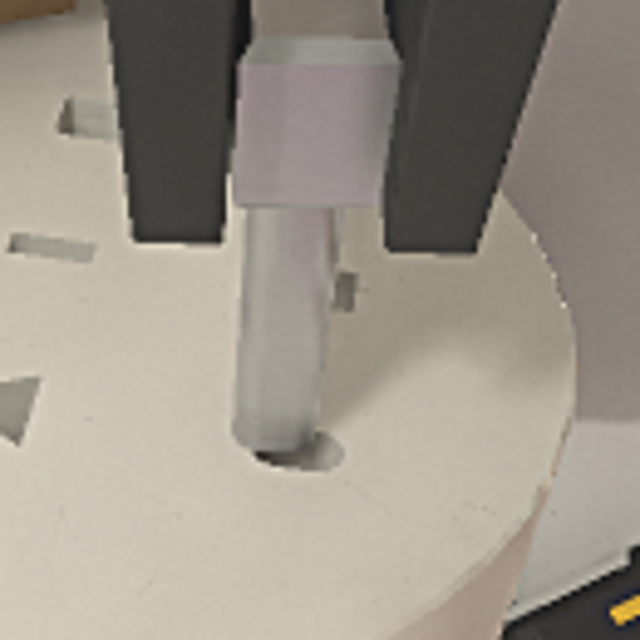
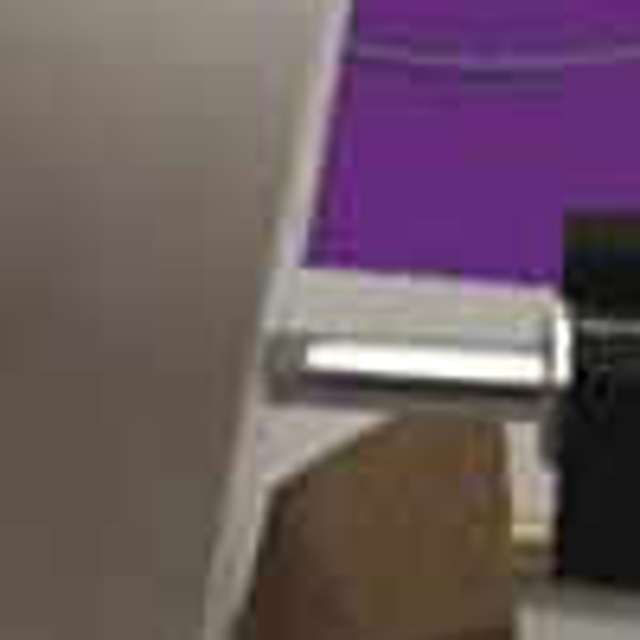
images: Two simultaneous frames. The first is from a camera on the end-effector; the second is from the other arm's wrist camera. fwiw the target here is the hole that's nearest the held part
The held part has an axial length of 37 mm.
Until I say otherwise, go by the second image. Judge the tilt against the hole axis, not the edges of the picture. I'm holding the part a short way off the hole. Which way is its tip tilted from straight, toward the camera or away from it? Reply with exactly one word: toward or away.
away
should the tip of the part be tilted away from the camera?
no
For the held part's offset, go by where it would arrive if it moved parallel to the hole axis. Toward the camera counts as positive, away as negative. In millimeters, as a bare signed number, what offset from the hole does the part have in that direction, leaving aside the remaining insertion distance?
-2.6
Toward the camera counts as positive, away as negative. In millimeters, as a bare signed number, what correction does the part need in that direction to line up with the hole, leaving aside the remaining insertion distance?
2.6
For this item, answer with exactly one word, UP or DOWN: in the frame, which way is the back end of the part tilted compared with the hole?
UP
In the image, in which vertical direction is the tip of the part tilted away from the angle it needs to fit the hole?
Down
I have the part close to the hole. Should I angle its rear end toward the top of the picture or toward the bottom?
Bottom
